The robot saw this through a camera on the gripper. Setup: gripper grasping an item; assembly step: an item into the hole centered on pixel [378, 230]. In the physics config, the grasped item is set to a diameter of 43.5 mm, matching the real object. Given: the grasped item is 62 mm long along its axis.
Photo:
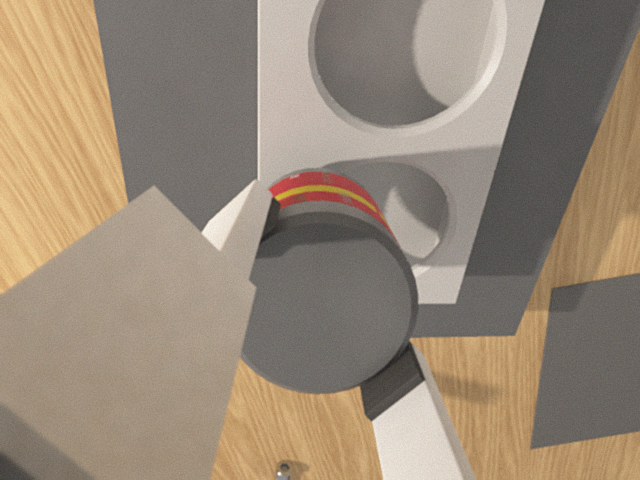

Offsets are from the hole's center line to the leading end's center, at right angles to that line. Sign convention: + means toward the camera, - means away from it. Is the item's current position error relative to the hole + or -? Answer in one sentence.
The error is +.

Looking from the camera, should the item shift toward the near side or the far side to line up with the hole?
Far side

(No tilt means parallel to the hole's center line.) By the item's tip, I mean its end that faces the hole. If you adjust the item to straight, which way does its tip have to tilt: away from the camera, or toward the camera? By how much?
Toward the camera, 21 degrees

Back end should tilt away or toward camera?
away

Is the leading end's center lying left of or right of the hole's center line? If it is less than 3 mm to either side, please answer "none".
left

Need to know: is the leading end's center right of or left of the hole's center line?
left
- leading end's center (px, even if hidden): (315, 233)
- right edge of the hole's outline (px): (451, 214)
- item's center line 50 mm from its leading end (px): (319, 290)
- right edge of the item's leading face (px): (375, 220)
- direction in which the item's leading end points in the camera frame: [-0.02, -0.28, 0.96]
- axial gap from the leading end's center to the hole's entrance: 13.4 mm
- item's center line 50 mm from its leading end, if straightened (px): (331, 351)
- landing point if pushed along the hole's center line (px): (312, 210)
